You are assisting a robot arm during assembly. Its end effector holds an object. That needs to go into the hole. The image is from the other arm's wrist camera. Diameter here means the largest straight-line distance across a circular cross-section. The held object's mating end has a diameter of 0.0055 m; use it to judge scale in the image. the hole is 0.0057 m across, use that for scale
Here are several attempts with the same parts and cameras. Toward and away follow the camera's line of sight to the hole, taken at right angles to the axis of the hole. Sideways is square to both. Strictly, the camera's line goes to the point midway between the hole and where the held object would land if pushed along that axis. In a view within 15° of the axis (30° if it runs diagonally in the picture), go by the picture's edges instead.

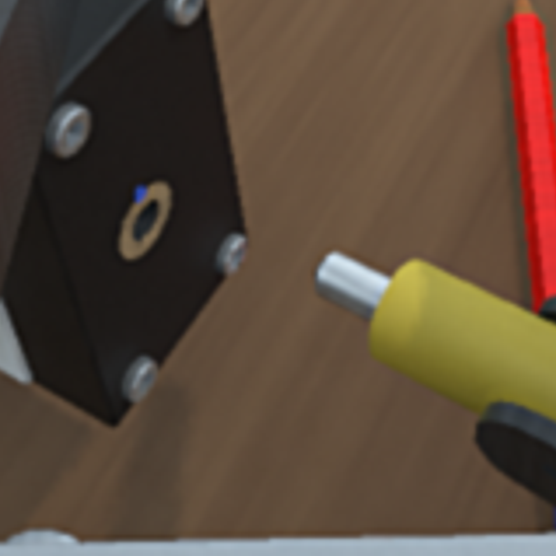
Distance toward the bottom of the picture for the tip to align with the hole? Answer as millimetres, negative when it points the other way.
4
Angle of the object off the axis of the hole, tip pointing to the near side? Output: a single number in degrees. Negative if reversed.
-8
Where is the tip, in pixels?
(323, 271)
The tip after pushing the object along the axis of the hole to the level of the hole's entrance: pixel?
(154, 189)
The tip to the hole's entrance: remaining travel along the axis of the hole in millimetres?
25 mm

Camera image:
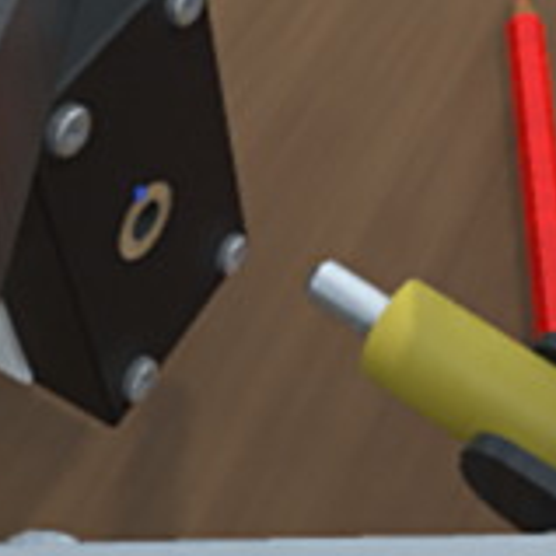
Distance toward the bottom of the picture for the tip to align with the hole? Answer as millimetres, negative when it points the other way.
3
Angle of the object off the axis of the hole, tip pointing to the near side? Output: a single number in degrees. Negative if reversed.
-1
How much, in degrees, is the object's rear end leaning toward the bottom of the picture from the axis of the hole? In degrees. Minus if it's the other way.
6
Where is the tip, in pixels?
(315, 277)
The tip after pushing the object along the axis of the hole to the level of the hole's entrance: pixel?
(146, 194)
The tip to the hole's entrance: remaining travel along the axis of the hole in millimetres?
25 mm

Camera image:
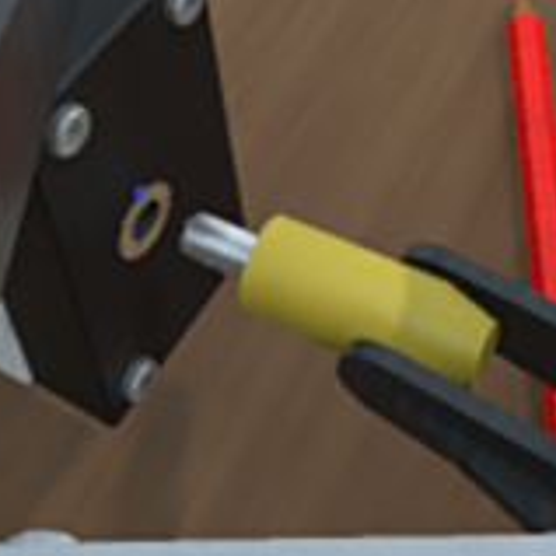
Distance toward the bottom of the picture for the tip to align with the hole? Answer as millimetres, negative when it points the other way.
1
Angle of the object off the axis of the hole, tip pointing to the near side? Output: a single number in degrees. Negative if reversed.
2
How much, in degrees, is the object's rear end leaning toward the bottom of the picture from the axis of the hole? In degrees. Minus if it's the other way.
-3
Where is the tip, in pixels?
(188, 231)
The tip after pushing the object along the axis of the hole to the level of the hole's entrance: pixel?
(148, 211)
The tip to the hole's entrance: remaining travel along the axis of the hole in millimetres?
6 mm

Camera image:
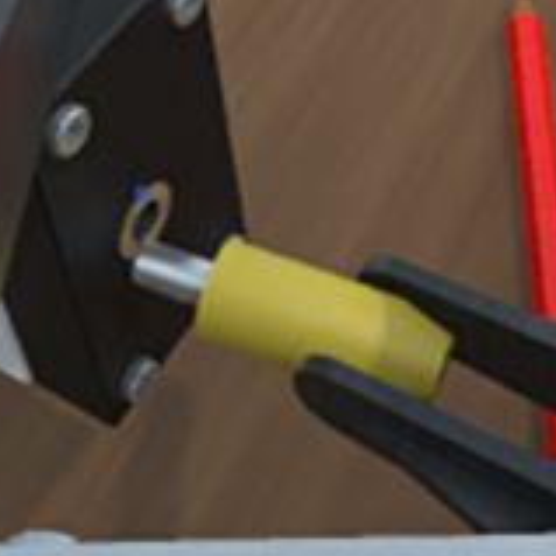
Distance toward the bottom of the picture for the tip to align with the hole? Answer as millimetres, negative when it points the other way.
-5
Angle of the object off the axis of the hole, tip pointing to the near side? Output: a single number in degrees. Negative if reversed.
8
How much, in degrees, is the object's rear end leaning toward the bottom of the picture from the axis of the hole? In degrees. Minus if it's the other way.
-7
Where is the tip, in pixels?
(137, 259)
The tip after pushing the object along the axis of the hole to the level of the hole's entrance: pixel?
(124, 253)
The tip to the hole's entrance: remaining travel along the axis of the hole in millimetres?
2 mm

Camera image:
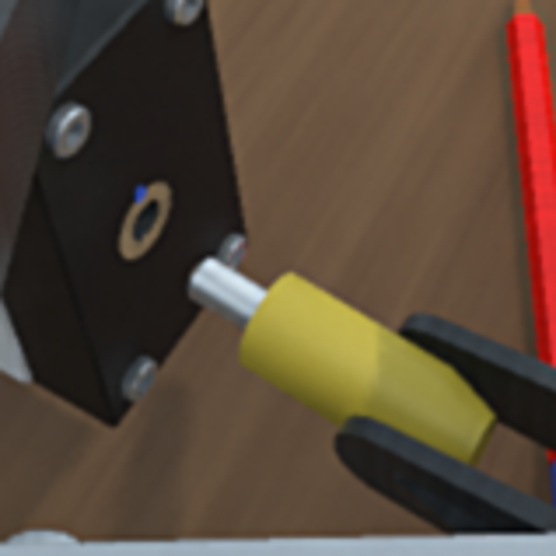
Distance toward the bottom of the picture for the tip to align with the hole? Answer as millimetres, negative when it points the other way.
-3
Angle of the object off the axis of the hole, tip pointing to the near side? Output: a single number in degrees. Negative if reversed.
2
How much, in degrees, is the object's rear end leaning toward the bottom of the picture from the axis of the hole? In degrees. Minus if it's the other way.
4
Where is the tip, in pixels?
(197, 275)
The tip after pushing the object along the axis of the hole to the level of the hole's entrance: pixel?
(136, 243)
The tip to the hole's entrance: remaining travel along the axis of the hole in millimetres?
10 mm

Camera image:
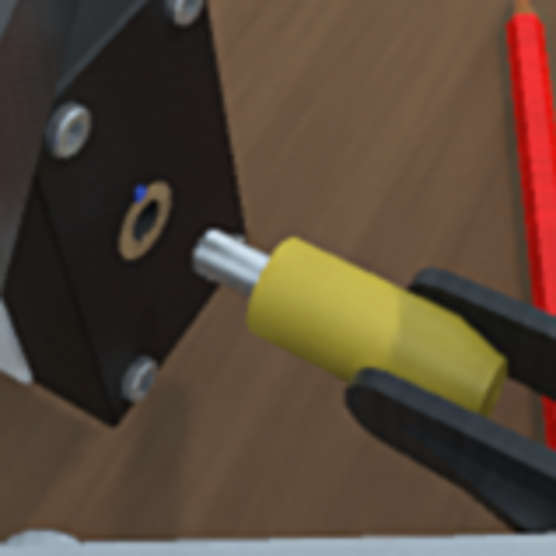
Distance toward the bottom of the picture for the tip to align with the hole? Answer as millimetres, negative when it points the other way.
0
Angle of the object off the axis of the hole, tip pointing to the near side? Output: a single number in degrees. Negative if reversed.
0
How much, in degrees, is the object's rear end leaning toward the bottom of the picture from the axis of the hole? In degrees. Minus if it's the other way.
0
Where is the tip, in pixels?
(201, 248)
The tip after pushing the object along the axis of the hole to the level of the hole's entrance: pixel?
(145, 220)
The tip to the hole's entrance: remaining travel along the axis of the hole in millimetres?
9 mm
